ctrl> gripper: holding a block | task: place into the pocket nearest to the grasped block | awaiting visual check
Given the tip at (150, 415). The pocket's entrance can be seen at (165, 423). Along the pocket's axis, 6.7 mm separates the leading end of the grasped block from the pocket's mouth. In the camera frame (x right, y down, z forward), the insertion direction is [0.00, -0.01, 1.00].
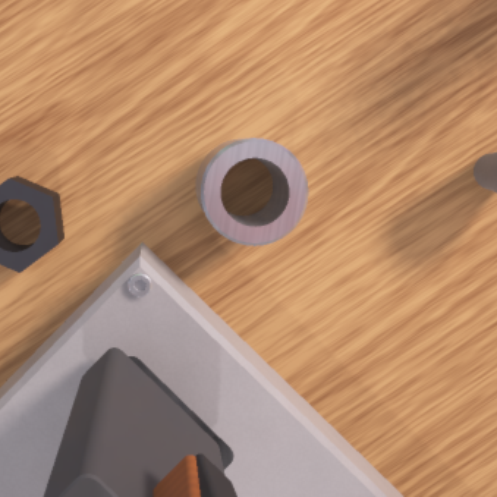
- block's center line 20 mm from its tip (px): (149, 449)
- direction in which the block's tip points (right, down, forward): [0.00, 0.00, 1.00]
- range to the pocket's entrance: 20.0 cm
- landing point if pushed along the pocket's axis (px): (150, 405)
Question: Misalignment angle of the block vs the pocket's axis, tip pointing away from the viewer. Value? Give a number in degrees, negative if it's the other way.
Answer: 0
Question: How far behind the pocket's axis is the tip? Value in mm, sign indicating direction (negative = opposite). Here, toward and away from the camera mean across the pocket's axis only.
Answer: -5.0
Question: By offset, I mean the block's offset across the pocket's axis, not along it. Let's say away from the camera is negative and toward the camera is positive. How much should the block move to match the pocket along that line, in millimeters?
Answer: -5.0 mm
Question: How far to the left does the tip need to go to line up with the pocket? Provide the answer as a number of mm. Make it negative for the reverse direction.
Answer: -4.4
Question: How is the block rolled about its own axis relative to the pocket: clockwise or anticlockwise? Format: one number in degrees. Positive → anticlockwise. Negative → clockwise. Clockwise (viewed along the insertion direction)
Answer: 0
